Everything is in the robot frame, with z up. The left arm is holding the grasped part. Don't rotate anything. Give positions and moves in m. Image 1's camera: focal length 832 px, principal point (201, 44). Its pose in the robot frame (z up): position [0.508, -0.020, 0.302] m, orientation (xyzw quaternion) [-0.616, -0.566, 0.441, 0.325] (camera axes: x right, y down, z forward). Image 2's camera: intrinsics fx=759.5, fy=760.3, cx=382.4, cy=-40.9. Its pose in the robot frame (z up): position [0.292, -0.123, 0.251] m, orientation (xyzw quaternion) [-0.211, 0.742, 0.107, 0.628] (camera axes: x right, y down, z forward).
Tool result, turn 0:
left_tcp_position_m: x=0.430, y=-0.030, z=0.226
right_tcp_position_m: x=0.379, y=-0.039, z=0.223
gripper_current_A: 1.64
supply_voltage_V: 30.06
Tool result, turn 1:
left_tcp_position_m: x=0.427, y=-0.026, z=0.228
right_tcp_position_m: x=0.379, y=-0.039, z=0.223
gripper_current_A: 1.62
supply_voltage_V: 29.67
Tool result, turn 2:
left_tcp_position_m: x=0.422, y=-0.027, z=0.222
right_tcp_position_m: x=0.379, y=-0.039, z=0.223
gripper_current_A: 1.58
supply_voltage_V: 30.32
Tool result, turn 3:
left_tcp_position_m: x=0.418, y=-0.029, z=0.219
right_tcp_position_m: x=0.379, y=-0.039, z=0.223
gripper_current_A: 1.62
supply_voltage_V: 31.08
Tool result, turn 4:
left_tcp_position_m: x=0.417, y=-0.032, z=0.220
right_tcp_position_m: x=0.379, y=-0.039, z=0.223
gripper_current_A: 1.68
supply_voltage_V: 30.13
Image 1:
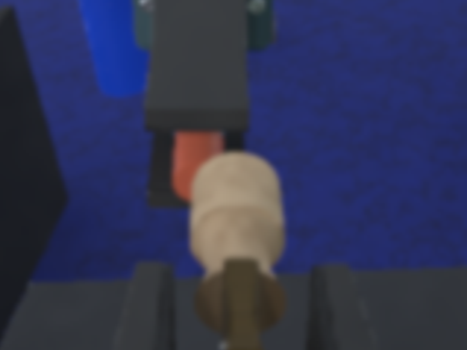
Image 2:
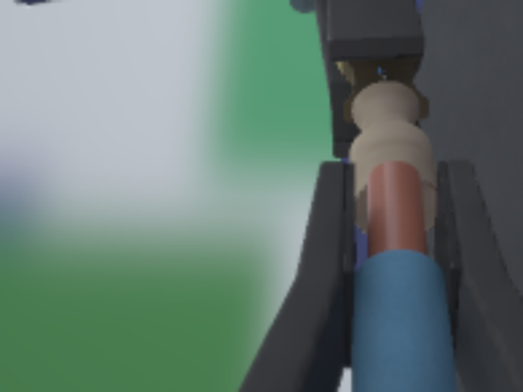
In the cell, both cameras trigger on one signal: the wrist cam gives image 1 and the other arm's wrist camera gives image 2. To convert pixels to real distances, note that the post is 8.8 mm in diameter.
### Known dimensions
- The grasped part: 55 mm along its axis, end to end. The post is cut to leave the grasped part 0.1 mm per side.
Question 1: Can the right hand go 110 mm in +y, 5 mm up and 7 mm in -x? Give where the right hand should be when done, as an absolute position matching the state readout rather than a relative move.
x=0.372, y=0.071, z=0.228

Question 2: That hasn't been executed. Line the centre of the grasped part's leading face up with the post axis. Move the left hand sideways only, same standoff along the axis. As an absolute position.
x=0.417, y=-0.038, z=0.222
